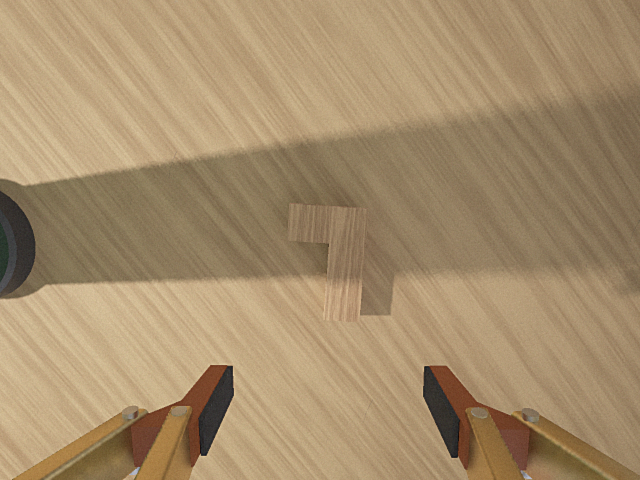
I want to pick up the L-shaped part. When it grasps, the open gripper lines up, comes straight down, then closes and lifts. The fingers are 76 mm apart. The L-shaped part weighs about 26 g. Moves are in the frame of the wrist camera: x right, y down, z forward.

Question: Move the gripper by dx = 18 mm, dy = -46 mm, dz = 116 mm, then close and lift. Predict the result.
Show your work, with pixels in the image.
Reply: Open fingertips: [296, 254] and [401, 254]
Their height above the table: 9 mm
Way in: clear.
The fingers overlap it by 6 mm from their tips.
Width at the pads: 26 mm
Once gripped, the pads press on it head-on.
Weight: about 26 g
Center of mass: [335, 252], 7 mm horizontally from the middle of where it's gripped
The pads can hold that.
Answer: It's held firmly, and lifts cleanly.
